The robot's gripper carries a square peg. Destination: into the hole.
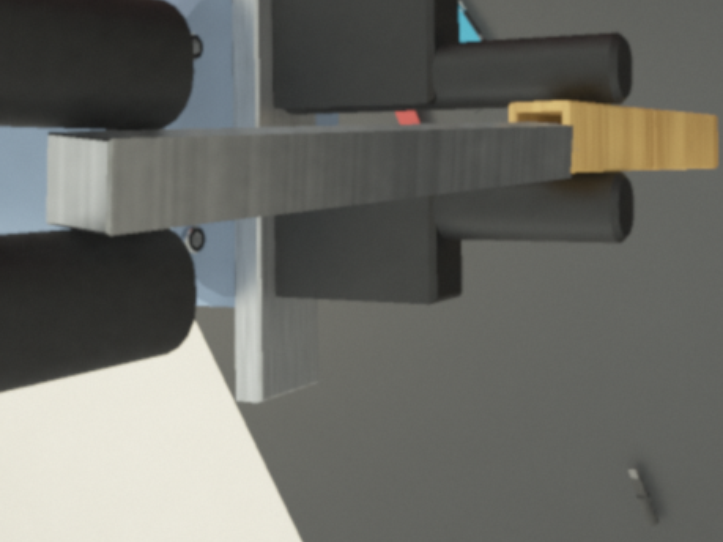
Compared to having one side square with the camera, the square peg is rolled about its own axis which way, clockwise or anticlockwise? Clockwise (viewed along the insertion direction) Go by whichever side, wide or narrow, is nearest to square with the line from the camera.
clockwise
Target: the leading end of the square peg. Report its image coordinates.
(549,149)
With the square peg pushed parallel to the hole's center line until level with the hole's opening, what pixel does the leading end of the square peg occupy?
(574,149)
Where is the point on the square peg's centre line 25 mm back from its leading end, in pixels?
(456,156)
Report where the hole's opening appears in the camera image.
(539,137)
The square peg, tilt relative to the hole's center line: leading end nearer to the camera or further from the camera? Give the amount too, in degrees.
further, 1°
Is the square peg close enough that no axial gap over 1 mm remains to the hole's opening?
no
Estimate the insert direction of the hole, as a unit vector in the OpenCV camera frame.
[0.49, -0.01, 0.87]
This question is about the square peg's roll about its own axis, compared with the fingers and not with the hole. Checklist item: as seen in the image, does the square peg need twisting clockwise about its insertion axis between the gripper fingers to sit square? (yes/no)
No
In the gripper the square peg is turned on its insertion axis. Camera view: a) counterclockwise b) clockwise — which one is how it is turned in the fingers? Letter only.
b
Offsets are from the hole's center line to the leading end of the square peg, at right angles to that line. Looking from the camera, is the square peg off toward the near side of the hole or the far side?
Near side
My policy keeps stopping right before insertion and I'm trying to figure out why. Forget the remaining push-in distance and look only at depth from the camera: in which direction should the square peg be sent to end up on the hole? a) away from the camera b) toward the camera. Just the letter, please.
a
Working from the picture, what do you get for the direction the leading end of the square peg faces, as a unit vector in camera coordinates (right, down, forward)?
[0.47, -0.05, 0.88]
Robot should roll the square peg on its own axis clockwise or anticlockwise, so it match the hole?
anticlockwise
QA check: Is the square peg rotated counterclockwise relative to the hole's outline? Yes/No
No
